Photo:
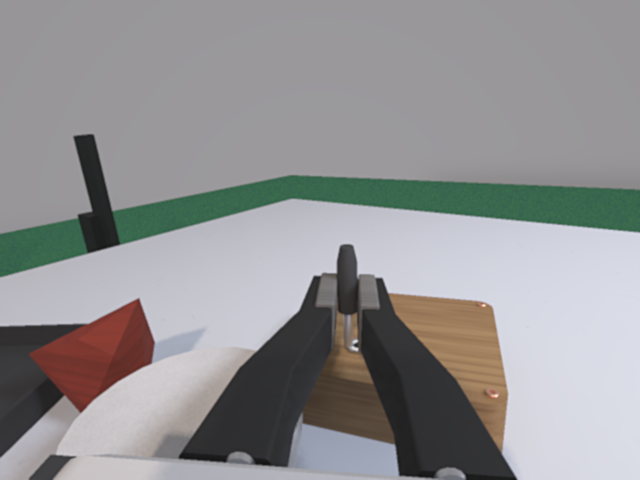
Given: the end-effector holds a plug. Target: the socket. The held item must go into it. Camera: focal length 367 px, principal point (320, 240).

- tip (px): (348, 346)
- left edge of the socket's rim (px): (353, 345)
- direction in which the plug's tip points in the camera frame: [0.04, 0.94, 0.33]
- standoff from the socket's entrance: 0.19 cm
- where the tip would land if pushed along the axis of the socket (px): (348, 349)

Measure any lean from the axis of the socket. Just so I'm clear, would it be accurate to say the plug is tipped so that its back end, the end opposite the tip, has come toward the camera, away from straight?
Yes

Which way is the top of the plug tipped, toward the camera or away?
toward

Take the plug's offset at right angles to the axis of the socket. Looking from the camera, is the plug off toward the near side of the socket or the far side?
Near side

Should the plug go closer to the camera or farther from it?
Farther

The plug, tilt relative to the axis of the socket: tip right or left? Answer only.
left
